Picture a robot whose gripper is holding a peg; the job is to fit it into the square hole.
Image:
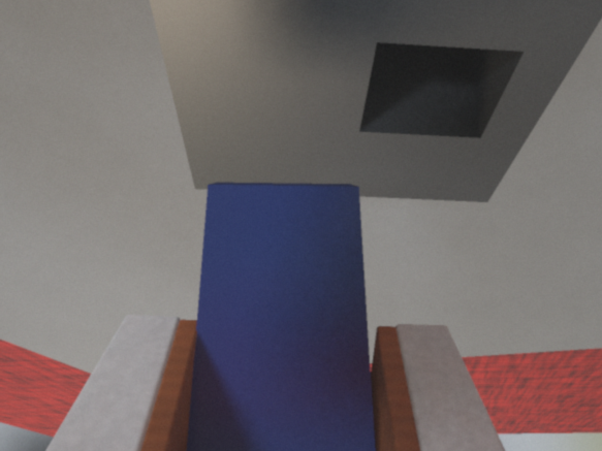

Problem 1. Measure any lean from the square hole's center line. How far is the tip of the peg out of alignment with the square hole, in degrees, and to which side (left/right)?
2 degrees, left
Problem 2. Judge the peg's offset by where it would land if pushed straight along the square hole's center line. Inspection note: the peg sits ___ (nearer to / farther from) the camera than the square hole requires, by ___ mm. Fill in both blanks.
Nearer to, 2.5 mm
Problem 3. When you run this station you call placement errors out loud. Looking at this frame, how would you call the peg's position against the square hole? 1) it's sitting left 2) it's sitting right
1
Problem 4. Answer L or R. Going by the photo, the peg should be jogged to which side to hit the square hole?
R
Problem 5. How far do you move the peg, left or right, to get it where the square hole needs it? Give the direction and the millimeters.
20.3 mm right
